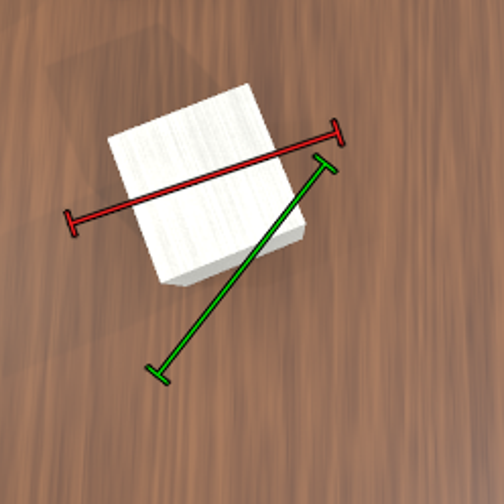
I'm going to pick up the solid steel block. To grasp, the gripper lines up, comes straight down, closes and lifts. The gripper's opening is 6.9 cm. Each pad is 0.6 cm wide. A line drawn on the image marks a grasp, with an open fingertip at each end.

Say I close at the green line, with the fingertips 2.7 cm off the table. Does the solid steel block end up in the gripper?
No
